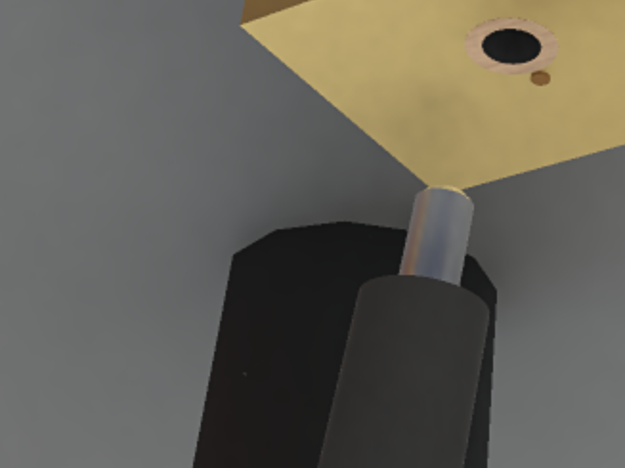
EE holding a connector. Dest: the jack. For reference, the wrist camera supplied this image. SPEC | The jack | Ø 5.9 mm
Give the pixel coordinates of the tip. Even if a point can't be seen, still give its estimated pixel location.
(446, 195)
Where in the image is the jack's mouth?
(511, 46)
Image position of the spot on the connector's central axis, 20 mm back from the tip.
(404, 402)
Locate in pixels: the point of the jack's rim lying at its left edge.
(481, 44)
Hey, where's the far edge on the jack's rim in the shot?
(510, 63)
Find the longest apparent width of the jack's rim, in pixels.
60 px
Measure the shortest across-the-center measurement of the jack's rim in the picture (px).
36 px
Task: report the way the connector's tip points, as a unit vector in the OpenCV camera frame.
[0.12, -0.81, 0.58]
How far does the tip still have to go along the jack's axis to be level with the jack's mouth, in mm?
16 mm
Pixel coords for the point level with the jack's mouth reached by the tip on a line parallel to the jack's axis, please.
(458, 55)
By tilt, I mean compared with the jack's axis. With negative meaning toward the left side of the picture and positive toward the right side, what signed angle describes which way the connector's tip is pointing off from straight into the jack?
+5.8°
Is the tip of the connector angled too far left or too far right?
Too far right
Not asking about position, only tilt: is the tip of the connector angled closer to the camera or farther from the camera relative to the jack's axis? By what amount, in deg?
closer, 3.2 degrees
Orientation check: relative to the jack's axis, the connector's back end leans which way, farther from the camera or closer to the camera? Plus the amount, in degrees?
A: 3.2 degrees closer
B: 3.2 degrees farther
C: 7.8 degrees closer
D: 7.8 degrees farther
B
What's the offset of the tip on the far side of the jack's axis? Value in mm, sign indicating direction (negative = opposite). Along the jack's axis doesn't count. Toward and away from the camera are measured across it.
+2
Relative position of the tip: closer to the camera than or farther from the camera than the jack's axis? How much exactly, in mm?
farther, 2 mm
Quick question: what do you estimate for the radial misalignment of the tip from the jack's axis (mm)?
6 mm
